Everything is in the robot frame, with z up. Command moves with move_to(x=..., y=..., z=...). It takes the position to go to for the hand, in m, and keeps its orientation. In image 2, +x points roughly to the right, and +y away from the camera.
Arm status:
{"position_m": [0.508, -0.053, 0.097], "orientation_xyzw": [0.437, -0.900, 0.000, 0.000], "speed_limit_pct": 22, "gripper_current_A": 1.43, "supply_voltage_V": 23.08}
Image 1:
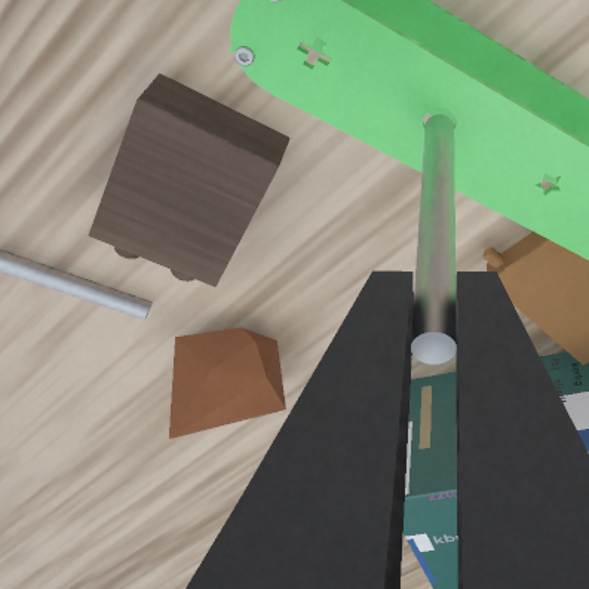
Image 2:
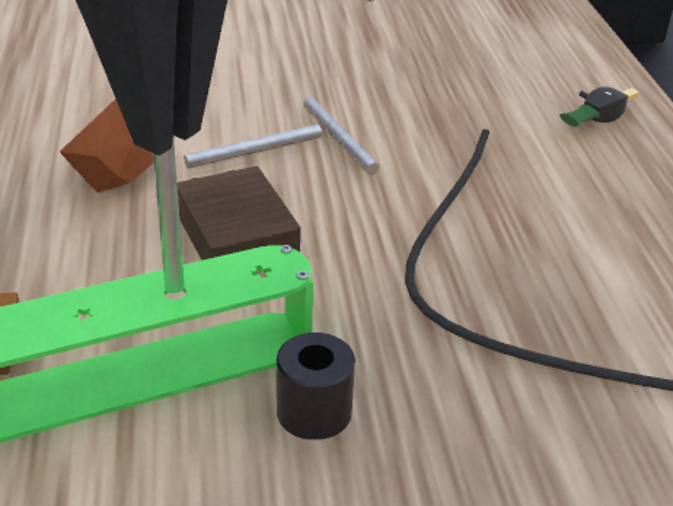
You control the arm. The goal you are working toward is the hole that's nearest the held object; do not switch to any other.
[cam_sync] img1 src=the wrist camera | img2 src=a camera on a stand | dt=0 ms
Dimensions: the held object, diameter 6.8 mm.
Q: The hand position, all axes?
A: [0.508, -0.053, 0.097]

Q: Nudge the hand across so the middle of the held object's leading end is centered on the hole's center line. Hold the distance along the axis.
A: move_to(x=0.508, y=-0.053, z=0.097)
